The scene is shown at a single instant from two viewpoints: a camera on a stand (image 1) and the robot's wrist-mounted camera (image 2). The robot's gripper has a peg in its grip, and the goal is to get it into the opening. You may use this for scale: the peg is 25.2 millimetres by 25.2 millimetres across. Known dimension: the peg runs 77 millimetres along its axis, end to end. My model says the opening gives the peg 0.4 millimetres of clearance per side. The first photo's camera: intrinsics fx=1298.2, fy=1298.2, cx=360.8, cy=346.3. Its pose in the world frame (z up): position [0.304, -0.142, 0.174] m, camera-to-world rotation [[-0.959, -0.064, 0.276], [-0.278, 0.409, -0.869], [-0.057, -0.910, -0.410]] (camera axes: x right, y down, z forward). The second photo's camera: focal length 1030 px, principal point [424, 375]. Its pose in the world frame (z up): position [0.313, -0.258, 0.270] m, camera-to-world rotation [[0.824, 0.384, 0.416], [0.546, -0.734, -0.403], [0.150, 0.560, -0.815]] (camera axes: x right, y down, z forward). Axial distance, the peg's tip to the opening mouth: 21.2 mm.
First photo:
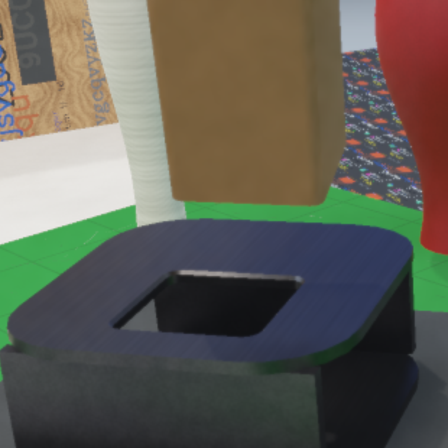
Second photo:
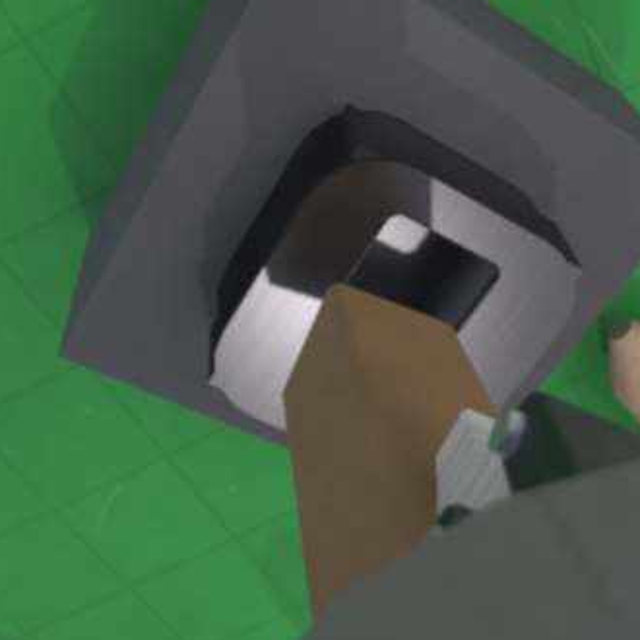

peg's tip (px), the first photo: [262, 169]
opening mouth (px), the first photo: [209, 301]
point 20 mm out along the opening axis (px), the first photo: [196, 189]
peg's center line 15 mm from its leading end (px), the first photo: [254, 84]
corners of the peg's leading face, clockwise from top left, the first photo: [208, 135], [348, 139], [322, 206], [169, 200]
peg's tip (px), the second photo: [368, 363]
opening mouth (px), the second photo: [414, 292]
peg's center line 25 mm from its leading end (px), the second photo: [388, 426]
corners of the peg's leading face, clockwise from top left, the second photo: [331, 279], [457, 327], [401, 440], [278, 400]
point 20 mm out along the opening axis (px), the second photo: [429, 345]
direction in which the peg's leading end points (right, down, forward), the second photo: [-0.18, -0.42, 0.89]
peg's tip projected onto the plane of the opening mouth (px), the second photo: [356, 305]
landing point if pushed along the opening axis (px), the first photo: [272, 286]
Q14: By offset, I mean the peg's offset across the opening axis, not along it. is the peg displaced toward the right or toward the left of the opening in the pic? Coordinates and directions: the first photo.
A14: toward the right
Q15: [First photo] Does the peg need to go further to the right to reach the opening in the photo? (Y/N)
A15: N
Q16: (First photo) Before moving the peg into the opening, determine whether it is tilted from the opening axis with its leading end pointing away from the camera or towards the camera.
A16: away
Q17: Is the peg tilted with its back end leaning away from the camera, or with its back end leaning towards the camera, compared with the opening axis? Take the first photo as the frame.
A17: towards
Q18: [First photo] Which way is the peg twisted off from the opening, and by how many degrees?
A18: Counterclockwise, 7°
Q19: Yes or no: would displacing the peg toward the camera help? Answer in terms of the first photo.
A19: Yes
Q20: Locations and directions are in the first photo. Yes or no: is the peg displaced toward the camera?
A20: No
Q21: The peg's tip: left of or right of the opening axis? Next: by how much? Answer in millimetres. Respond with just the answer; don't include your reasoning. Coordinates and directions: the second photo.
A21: 12 mm left
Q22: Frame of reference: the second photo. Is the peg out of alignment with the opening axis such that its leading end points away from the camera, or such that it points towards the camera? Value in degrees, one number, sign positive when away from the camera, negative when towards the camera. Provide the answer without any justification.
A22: 9
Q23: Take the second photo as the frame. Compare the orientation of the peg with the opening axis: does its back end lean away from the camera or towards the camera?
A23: towards
